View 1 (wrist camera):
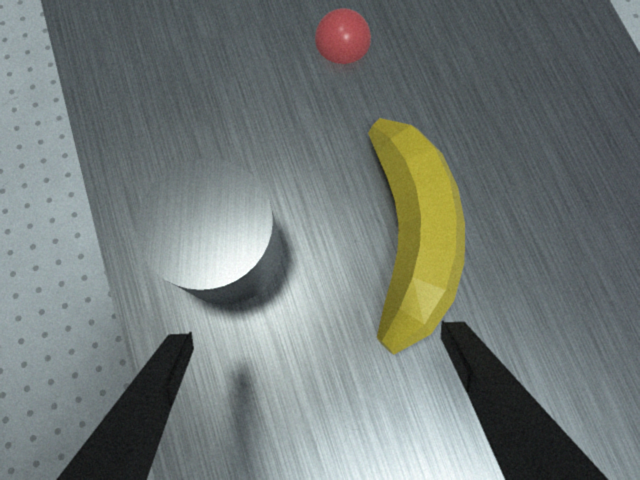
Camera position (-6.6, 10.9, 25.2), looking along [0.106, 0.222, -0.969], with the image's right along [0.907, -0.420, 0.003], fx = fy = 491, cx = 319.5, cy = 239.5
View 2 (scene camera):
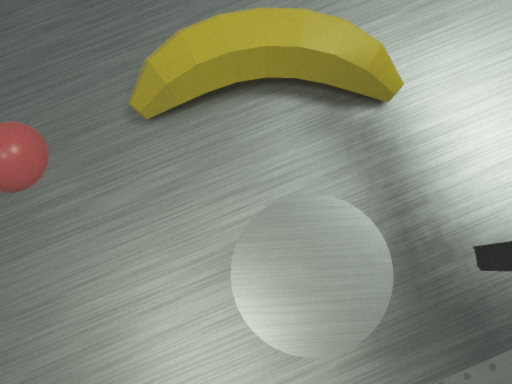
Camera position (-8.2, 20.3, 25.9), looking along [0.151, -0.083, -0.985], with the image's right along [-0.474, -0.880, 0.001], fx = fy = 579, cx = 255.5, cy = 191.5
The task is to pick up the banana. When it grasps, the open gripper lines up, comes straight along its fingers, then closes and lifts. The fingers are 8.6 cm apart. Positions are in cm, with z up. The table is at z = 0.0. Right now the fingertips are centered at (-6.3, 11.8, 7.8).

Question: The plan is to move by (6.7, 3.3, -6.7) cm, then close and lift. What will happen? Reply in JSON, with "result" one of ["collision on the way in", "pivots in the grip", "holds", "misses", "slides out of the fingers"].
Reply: {"result": "holds"}

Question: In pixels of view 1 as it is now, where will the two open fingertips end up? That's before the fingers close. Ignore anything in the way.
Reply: (324, 229) and (493, 222)

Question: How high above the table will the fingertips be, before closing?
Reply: 1.2 cm

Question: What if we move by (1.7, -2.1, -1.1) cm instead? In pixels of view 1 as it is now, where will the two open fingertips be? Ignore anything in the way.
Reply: (265, 375) and (501, 364)

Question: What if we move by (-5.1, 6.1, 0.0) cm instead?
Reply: (1, 244) and (238, 234)
